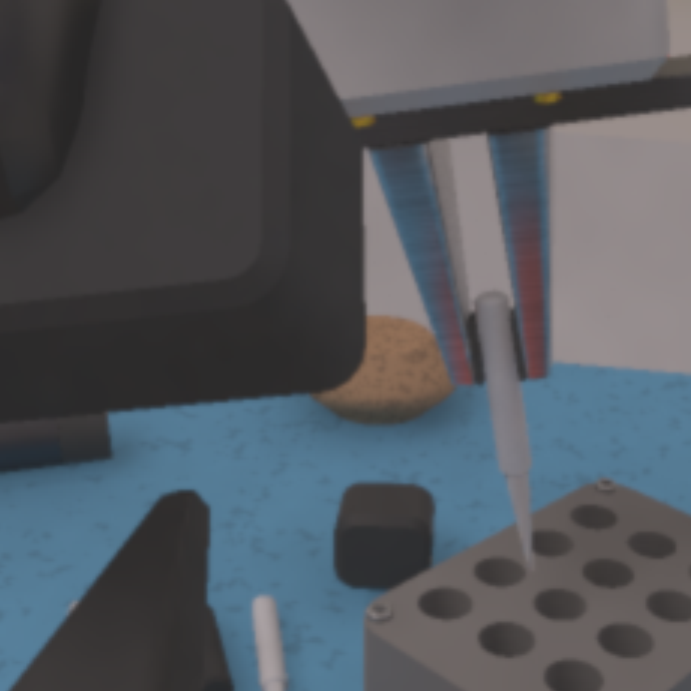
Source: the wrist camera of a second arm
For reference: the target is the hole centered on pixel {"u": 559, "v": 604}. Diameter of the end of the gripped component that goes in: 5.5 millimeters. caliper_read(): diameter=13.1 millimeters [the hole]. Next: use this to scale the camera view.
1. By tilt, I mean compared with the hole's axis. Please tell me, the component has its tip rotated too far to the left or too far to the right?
Too far to the right.
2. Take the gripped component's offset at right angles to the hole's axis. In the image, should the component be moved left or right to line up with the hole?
Right
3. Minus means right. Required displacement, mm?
-7.5 mm
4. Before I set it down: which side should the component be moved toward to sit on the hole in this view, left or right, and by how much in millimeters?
Right, 7.5 millimeters
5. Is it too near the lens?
Yes
